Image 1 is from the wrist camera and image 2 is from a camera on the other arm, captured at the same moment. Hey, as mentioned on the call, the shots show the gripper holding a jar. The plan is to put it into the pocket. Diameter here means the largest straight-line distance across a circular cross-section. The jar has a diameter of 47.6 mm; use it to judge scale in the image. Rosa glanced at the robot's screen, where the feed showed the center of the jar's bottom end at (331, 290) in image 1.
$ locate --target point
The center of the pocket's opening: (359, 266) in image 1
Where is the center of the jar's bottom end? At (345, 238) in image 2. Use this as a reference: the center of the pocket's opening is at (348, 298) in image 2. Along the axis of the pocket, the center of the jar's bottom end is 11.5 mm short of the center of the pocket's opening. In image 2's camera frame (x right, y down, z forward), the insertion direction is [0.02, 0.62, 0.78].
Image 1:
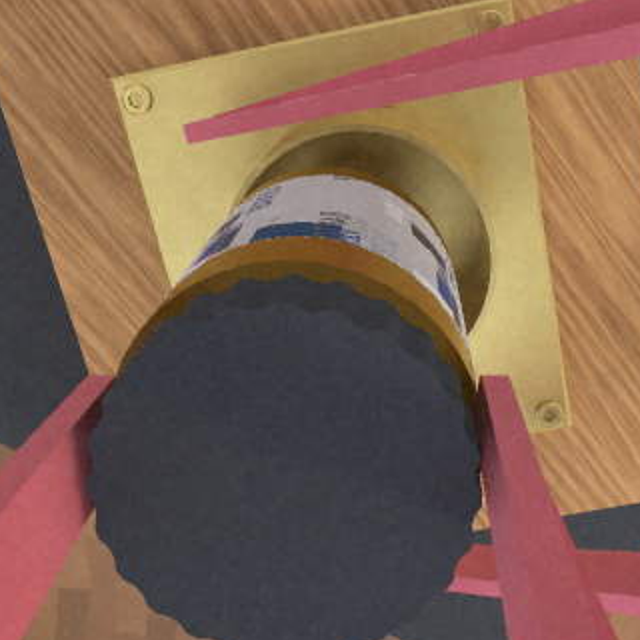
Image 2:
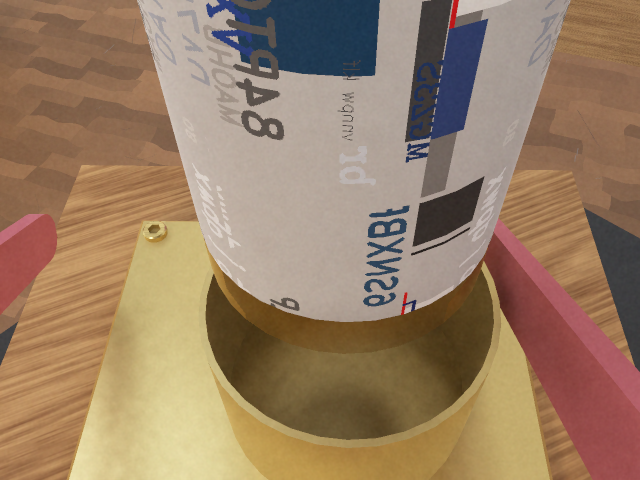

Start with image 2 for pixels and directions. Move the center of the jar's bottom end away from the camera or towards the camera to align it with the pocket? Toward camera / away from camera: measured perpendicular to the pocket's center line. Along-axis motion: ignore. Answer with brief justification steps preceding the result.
Image 2: leading end at (345, 238), pocket at (348, 298)
Image 1: leading end at (331, 290), pocket at (359, 266)
Let g be the gap along the axis, d the offset away from image 2's camera, and s the offset to the right in image 2
s ≈ -0.9 mm
In image 2 it looks 10.6 mm out along the axis: 0.54 g + 0.84 d + 0.01 s = 10.6
In image 1 it looks -4.6 mm across the axis (right is positive): -0.94 d - 0.33 s = -4.6
Solving: g = 11.5 mm, d = 5.2 mm
Answer: towards
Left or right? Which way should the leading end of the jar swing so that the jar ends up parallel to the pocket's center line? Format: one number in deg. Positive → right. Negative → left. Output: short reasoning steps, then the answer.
Leading end at (345, 238)
30 mm back along its center line: (348, 102)
If it were straight, that would be at (348, 102)
The difference has a component of 0.0 px right
At about 7.25 px/mm, that's 0.0 / 7.25 = 0.0 mm
Its tail end leans asin(0.0 / 30) = 0° that way
Answer: 0
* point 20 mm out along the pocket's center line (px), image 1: (355, 293)
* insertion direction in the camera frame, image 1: [0.00, -0.38, 0.92]
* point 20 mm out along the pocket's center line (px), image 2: (350, 230)
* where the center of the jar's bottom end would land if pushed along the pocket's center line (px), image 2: (344, 275)
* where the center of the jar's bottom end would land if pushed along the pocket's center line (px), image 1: (335, 275)
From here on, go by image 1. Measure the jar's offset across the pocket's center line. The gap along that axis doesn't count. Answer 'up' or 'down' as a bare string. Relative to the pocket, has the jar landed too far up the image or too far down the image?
down
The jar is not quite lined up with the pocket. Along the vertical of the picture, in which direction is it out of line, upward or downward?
Downward
